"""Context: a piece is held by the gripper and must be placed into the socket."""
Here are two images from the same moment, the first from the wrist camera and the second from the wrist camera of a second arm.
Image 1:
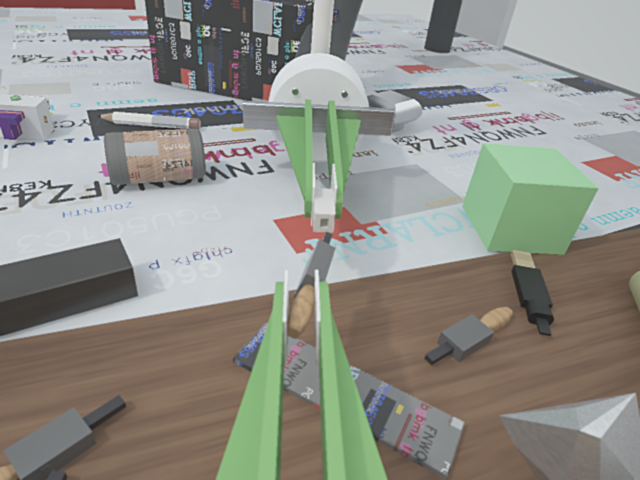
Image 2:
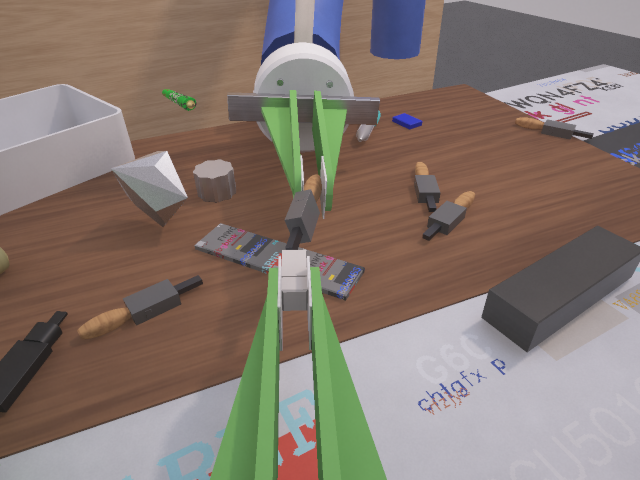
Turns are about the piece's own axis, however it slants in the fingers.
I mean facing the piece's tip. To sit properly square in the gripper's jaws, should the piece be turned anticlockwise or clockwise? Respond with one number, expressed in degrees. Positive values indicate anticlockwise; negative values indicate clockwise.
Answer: -22
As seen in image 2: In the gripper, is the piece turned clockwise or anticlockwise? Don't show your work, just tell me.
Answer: Anticlockwise
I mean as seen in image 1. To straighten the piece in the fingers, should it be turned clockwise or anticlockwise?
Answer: Anticlockwise
